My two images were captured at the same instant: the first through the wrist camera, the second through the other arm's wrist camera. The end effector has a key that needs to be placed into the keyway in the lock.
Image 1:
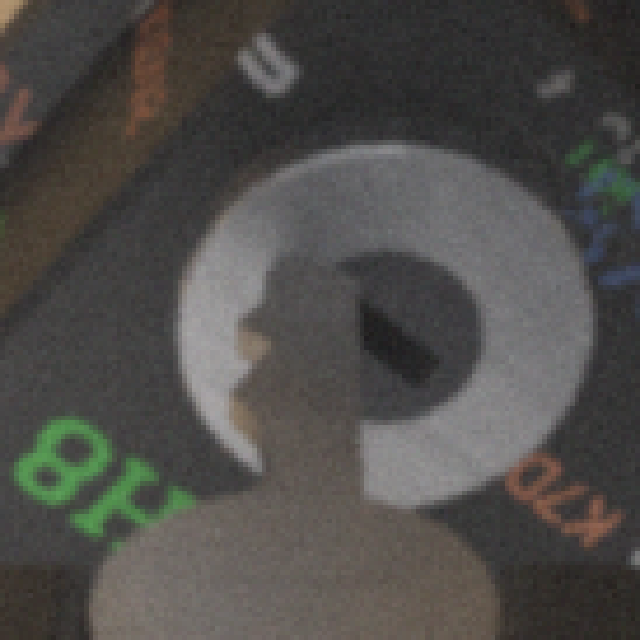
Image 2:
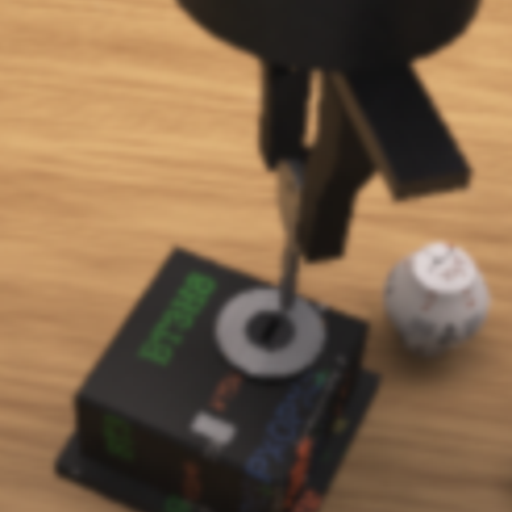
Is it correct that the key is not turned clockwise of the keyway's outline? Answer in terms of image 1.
Yes
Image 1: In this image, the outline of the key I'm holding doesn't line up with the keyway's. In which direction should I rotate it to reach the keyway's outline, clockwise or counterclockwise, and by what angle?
Clockwise, 41°.
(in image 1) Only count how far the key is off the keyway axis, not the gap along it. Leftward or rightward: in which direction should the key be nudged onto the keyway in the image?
Rightward
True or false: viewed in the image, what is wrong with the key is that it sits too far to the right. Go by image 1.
False
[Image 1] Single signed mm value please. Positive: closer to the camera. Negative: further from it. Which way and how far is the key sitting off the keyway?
6.4
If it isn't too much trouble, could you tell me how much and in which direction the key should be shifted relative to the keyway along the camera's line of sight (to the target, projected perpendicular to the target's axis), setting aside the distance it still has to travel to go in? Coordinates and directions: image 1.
6.4 mm away from the camera
